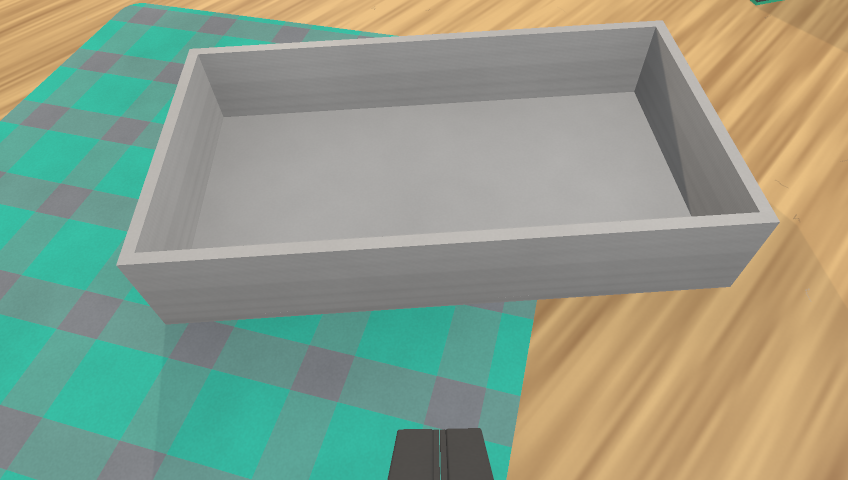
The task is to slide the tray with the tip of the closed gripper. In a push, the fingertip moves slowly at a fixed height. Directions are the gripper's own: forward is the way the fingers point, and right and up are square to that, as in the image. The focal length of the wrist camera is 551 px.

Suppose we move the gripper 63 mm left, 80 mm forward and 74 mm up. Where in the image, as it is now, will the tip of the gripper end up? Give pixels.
(259, 149)

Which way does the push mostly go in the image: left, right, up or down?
up

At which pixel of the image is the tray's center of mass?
(437, 170)

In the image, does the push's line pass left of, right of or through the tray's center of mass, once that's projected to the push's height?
Left of it

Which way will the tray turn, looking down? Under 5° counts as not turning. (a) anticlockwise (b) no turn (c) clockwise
c

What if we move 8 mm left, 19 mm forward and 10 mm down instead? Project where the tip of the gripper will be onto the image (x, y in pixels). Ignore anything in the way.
(410, 455)
